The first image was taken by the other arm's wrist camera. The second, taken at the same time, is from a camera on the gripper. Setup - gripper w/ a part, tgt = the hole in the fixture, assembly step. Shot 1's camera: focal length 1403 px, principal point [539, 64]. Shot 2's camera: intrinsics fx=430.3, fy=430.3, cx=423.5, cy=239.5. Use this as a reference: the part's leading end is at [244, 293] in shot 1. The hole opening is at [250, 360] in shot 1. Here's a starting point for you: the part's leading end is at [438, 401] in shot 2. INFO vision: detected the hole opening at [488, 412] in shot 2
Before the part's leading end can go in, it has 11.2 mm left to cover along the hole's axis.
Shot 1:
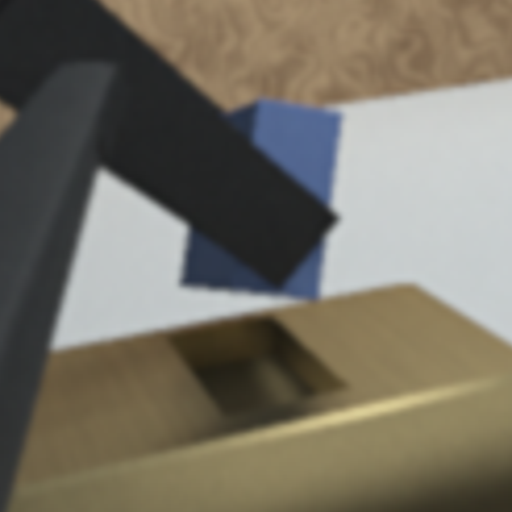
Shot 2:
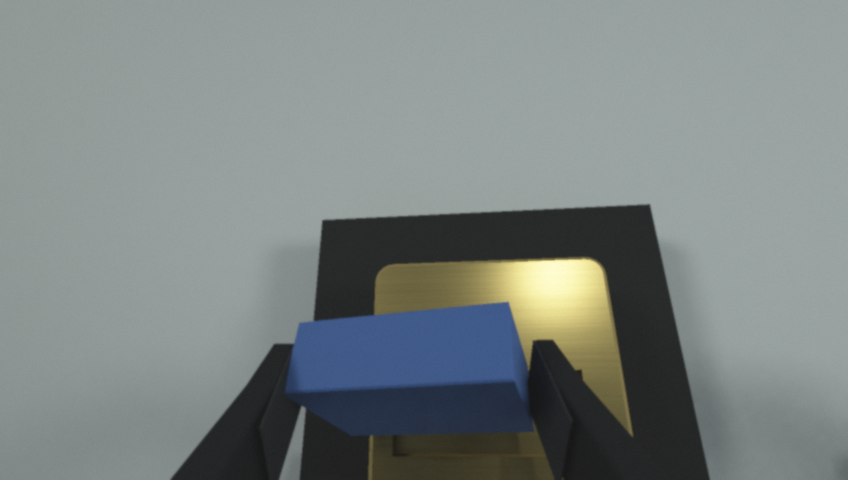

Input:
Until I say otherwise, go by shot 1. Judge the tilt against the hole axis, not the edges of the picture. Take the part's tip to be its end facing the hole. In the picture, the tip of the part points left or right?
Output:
left
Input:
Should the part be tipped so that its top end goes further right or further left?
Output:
left
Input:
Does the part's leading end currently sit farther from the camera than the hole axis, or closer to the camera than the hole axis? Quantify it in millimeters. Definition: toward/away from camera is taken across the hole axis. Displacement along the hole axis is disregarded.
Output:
farther, 16.2 mm
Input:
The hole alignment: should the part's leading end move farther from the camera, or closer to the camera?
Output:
closer
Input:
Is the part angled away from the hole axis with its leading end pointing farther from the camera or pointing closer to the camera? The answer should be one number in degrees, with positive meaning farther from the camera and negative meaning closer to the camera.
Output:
-15
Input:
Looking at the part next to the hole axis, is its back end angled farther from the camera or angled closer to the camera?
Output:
farther
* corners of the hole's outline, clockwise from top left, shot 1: [164, 335], [272, 314], [351, 388], [223, 416]
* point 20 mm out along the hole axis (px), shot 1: [242, 274]
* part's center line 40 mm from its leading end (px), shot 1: [267, 128]
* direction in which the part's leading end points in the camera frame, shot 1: [-0.10, 0.98, -0.18]
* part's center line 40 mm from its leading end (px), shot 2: [396, 352]
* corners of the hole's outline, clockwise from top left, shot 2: [393, 372], [581, 369], [593, 457], [392, 456]
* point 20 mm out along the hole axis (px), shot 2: [490, 413]
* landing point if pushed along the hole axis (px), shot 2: [441, 402]
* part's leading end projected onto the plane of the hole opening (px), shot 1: [248, 339]
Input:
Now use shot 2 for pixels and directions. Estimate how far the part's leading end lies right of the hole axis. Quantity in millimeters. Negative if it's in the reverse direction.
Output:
-15.9
